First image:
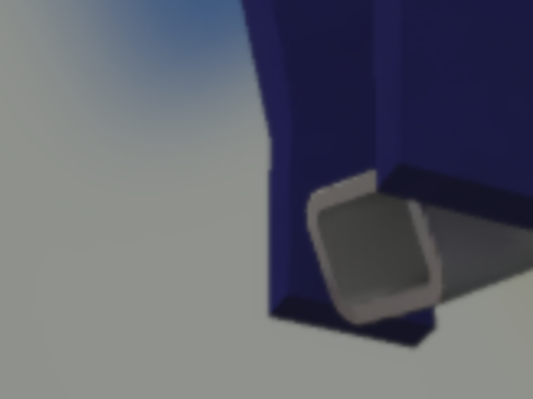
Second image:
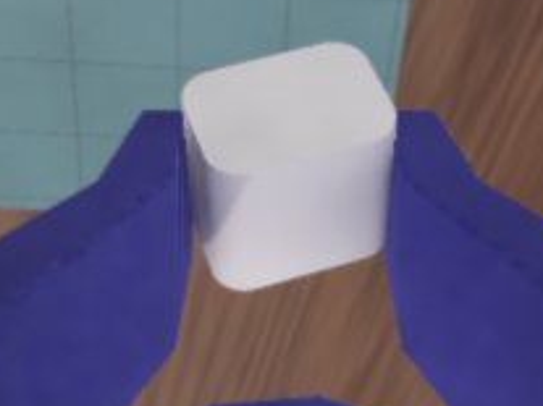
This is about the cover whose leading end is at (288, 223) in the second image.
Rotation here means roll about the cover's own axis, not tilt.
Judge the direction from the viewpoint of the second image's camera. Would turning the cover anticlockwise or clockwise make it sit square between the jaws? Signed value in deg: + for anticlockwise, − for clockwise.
-19
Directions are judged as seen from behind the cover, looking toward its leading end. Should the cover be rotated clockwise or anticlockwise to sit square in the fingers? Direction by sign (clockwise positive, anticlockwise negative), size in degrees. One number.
19
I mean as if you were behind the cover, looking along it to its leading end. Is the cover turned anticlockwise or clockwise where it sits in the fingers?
Anticlockwise
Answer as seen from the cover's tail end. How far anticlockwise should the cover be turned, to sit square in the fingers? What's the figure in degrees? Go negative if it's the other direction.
-19
